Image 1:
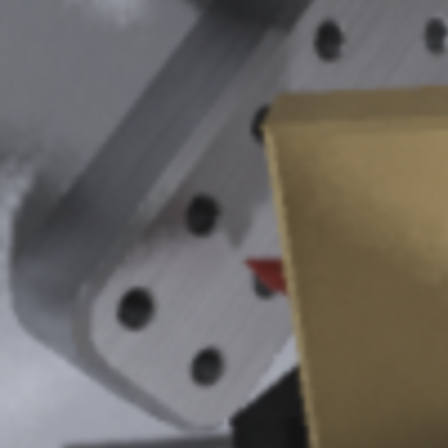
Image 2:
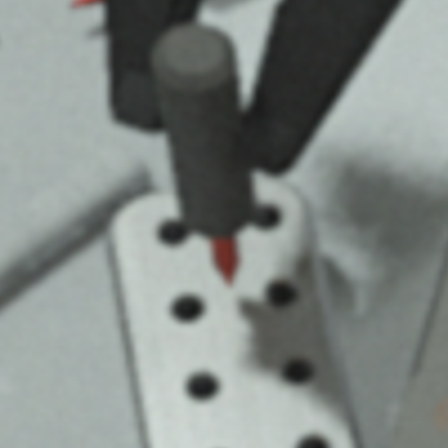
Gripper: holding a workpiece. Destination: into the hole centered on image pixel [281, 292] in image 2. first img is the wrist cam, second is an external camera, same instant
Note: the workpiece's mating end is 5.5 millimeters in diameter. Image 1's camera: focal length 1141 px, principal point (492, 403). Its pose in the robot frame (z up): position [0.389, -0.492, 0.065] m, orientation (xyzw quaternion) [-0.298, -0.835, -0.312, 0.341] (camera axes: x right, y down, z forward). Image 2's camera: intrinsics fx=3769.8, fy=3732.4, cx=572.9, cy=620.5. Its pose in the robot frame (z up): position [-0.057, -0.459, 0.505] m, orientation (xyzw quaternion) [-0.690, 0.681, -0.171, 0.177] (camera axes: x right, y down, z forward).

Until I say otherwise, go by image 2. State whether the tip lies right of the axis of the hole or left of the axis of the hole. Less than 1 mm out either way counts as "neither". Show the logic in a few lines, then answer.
Tip at (230, 286), hole at (281, 292)
Gap along the axis ≈ 2.8 mm
Pushed straight in, it lands at (231, 294)
Its miss has a component of 49.9 px left
Scale that way ≈ 5.44 px/mm
Offset = 49.9 / 5.44 = 9.2 mm
Answer: Left

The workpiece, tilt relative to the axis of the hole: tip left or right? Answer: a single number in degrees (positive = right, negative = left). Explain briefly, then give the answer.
Tip at (230, 286)
50 mm back along its center line: (205, 126)
If it were straight, that would be at (205, 126)
The difference has a component of 0.0 px right
At about 5.83 px/mm, that's 0.0 / 5.83 = 0.0 mm
Its rear end leans asin(0.0 / 50) = 0° that way
Answer: 0
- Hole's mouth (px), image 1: (205, 215)
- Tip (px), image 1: (246, 261)
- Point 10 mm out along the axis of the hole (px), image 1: (246, 230)
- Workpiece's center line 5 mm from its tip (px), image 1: (267, 269)
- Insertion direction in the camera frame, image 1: [-0.75, -0.32, 0.57]
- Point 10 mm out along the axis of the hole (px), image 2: (277, 262)
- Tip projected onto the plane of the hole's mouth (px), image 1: (235, 256)

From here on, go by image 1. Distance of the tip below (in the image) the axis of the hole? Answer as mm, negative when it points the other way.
4.3

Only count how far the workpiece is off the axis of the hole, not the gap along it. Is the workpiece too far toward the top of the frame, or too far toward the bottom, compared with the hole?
Too far toward the bottom
